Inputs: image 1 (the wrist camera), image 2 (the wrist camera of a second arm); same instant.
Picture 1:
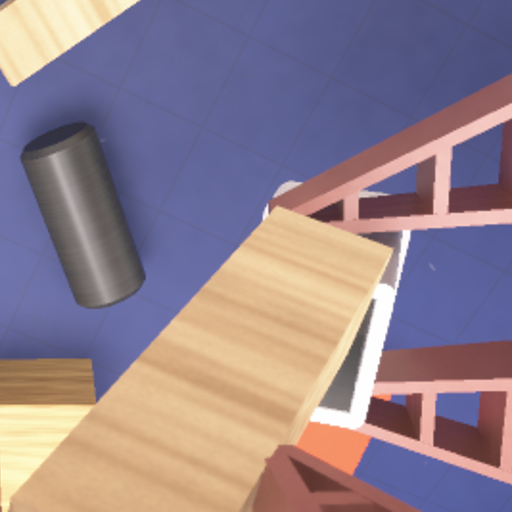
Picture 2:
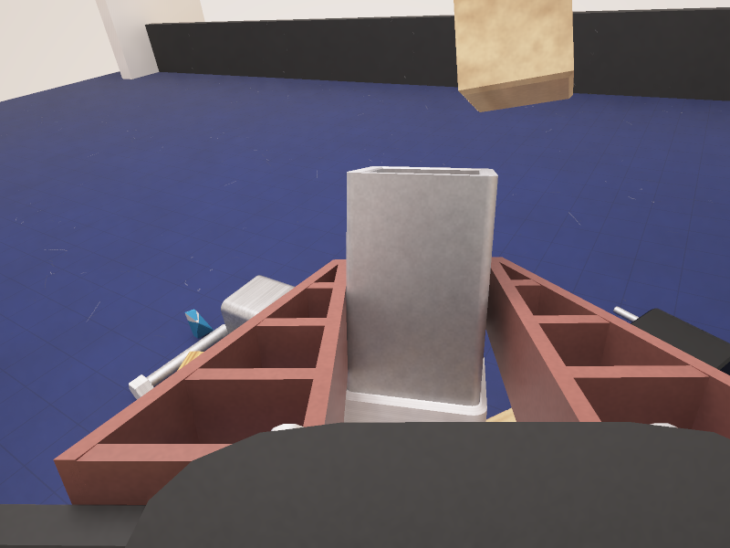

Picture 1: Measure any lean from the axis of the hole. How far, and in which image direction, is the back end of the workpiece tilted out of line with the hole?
7° to the left

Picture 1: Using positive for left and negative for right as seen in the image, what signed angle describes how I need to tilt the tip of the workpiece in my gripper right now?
7°

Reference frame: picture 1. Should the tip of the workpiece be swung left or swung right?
It should be swung left.

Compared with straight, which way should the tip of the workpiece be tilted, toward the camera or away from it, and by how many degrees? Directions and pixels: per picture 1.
Away from the camera, 8°

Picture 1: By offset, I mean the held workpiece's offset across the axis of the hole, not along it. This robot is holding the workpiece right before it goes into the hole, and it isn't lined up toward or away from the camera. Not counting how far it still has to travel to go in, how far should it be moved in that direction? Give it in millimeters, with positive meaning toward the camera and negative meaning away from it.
-16.9 mm

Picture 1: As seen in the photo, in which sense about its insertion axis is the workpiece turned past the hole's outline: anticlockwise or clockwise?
clockwise

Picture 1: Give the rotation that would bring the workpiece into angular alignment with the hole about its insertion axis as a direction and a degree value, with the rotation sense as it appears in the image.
anticlockwise 10 deg

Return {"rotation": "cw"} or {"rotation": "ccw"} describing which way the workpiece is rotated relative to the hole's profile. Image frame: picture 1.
{"rotation": "cw"}
